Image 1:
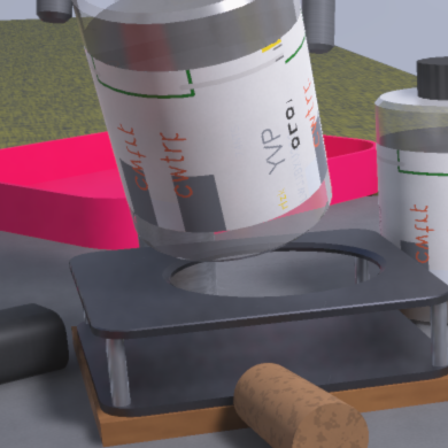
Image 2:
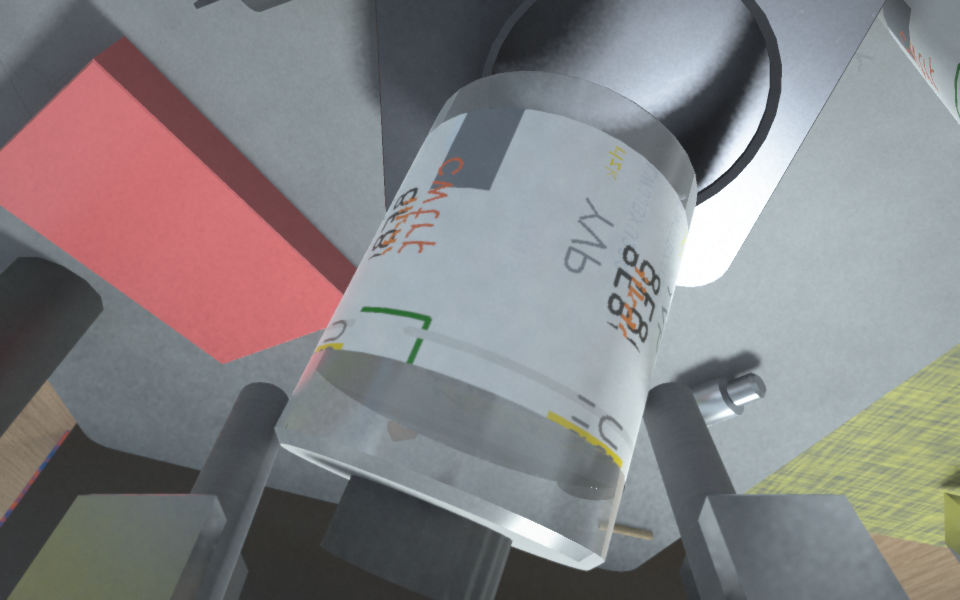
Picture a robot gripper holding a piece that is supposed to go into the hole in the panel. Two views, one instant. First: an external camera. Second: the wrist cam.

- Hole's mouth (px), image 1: [275, 267]
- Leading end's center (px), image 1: [234, 209]
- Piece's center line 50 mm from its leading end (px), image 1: [201, 60]
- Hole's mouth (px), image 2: [621, 114]
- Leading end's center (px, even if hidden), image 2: [560, 174]
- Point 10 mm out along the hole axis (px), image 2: [621, 136]
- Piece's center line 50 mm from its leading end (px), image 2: [484, 369]
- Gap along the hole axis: 21 mm
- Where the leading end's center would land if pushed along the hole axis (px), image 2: [565, 126]
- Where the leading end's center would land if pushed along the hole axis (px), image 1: [239, 275]
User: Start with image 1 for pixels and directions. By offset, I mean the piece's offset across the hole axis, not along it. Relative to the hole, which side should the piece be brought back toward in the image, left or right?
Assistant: Right
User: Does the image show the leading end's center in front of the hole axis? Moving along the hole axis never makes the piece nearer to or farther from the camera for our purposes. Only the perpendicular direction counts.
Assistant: Yes
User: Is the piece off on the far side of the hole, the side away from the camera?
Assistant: No
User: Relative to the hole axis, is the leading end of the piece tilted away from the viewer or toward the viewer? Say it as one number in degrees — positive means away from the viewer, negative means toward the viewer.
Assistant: 19.3
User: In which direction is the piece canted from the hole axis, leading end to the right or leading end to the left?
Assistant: Right
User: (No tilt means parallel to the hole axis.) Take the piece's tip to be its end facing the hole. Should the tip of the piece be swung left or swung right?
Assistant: It should be swung left.
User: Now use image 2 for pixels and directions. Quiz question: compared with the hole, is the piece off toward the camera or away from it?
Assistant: Away from it
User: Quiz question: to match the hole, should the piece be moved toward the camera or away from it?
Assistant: Toward it
